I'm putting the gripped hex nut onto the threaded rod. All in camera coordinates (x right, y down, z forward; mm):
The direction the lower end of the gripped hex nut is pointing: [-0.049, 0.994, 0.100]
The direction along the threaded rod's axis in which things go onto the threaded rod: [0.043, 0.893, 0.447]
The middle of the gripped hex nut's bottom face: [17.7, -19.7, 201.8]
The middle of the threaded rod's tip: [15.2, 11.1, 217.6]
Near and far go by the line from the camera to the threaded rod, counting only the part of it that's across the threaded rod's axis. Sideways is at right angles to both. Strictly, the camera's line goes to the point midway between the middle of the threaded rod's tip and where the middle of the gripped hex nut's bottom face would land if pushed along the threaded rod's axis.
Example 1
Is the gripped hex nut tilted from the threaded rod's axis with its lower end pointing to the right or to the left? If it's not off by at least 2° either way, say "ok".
Left
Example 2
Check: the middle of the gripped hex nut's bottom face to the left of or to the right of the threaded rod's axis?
Right
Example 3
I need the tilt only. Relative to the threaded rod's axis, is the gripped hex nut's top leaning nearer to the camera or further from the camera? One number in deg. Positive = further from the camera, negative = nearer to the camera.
21
